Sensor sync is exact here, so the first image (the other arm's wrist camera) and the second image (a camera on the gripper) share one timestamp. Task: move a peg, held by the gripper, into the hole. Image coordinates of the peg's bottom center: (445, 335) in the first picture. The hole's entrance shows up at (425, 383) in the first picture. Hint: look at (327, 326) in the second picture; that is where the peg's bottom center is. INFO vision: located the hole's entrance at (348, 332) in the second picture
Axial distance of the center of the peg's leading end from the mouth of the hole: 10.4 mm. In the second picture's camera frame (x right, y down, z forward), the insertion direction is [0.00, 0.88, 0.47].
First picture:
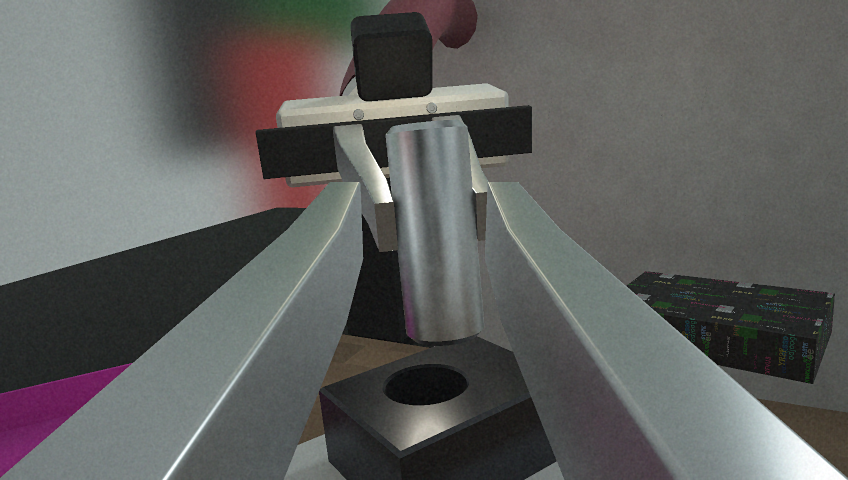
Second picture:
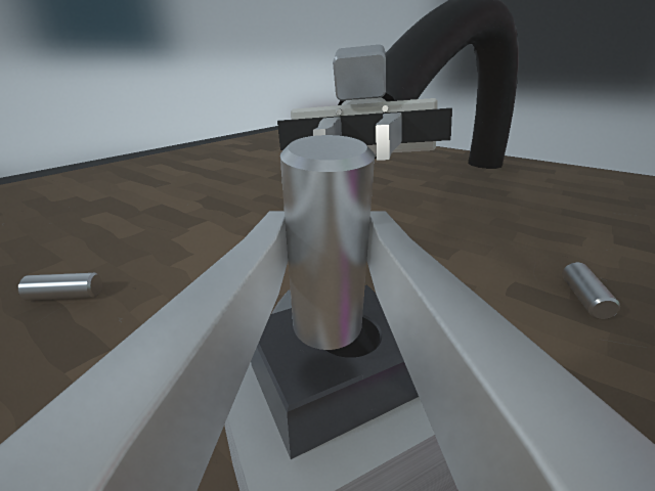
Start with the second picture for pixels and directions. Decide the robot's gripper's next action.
Tilt the peg's top 5.4° further from the camera, pivoting on its bottom. Shift the peg 7.7 mm to the right and 8.8 mm further from the camera. Then slide it straight in.
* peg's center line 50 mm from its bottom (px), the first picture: (429, 168)
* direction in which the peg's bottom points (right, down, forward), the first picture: [0.10, 0.99, 0.14]
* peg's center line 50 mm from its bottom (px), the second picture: (327, 193)
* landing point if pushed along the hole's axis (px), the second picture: (327, 348)
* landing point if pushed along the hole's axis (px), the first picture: (448, 366)
